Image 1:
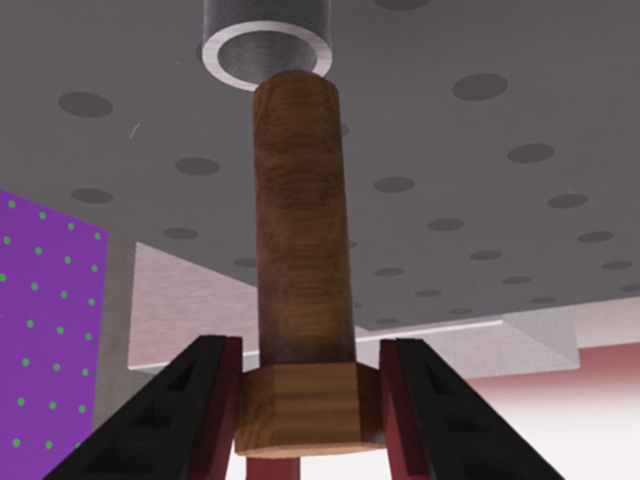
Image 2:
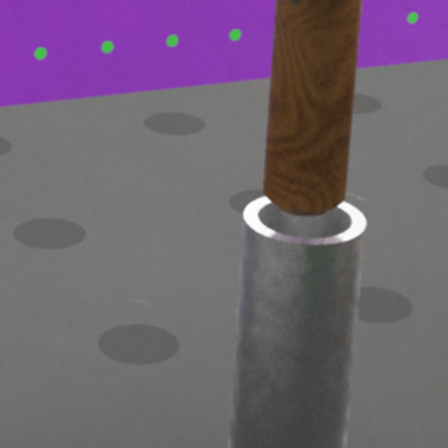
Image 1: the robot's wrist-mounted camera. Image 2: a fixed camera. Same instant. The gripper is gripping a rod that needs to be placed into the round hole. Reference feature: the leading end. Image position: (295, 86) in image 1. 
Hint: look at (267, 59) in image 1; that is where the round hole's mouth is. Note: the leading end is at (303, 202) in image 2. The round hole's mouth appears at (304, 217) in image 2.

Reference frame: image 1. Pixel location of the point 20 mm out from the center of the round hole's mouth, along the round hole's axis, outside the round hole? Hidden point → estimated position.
(265, 169)
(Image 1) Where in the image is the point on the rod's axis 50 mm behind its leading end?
(309, 392)
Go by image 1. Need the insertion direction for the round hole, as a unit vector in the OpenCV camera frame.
[-0.01, -0.95, 0.32]
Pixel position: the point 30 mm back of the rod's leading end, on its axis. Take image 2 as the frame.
(315, 40)
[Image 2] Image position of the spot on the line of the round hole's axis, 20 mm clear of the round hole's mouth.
(313, 111)
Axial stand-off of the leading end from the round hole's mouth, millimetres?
5 mm
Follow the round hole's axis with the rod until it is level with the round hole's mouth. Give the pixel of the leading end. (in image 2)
(301, 228)
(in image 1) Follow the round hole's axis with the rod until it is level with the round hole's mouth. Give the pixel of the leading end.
(295, 60)
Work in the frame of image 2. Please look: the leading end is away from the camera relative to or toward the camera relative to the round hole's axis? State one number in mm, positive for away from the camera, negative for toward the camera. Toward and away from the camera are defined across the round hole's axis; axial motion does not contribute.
-5
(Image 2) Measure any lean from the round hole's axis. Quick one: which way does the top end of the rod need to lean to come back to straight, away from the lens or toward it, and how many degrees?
Away from the lens, 2°
